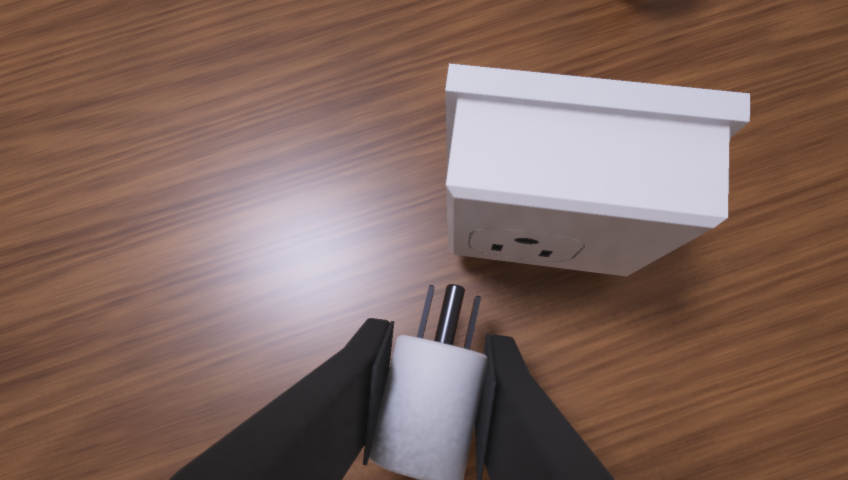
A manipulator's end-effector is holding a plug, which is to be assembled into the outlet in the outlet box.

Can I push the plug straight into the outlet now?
No. Swing the plug's tail end 5° right, pivoting on its leading end. Move the plug 16.0 mm right and 6.1 mm closer to the camera. Then push it straight in.

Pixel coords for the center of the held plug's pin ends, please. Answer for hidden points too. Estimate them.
[455, 289]

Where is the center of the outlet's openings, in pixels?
[523, 246]

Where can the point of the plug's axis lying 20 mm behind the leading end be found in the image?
[438, 365]

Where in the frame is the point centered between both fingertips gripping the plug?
[435, 368]

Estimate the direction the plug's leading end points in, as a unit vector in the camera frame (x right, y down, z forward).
[0.23, -0.95, 0.21]

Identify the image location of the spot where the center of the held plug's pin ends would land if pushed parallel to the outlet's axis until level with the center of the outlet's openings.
[461, 244]

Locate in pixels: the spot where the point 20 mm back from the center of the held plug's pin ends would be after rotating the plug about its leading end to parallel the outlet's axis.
[445, 366]
